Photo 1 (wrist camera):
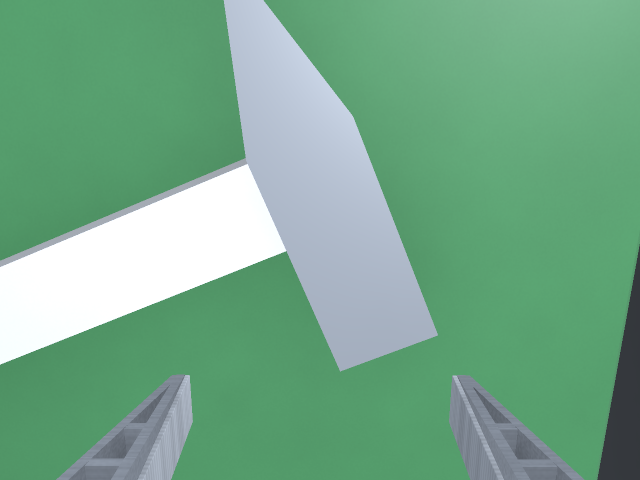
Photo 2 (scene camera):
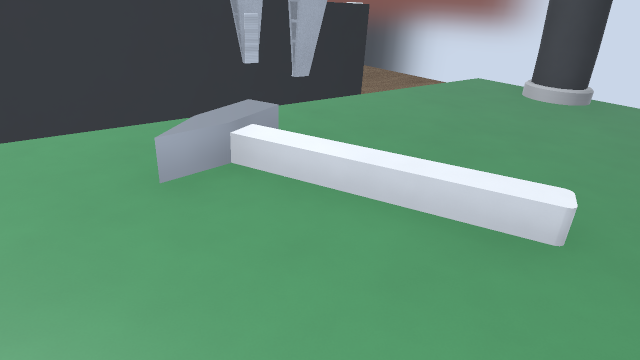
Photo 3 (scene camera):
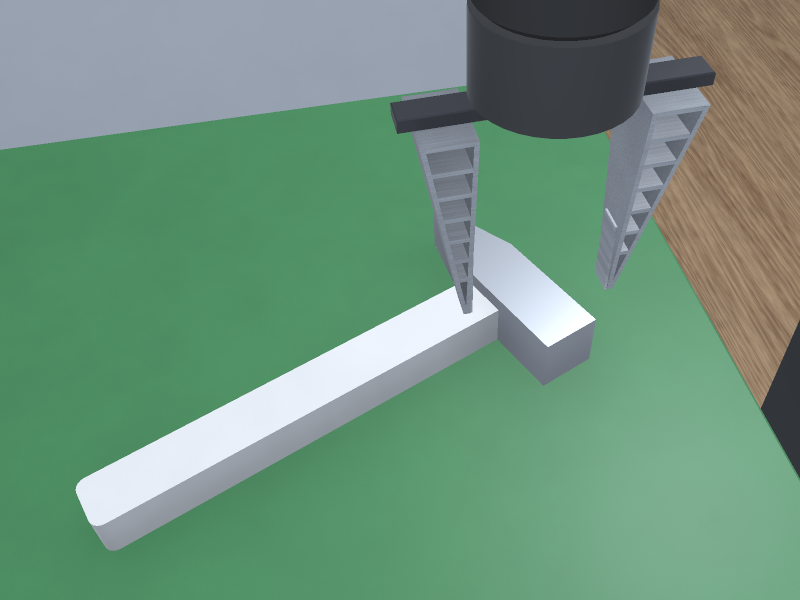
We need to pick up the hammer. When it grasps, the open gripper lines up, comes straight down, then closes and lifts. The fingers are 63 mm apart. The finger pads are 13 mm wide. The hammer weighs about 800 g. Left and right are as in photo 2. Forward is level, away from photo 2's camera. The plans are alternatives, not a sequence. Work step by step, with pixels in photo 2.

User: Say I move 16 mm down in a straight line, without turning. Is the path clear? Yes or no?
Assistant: Path of the gripper's tip: (273, 68) to (273, 88)
Height above the table: 62 mm to 47 mm
Nothing is in the way.
Answer: Yes

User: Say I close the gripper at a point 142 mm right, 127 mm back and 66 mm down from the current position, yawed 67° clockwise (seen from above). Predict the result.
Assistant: Open fingertips: (490, 260) and (497, 210)
Their height above the table: -4 mm
Way in: a finger hits the table at (509, 207).
Answer: A finger hits the table on the way in.

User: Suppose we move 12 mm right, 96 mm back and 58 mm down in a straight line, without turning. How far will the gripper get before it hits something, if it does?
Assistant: Path of the gripper's tip: (273, 68) to (275, 186)
Height above the table: 62 mm to 5 mm
After 61 mm, a finger hits the hammer at (242, 116).
Answer: About 61 mm
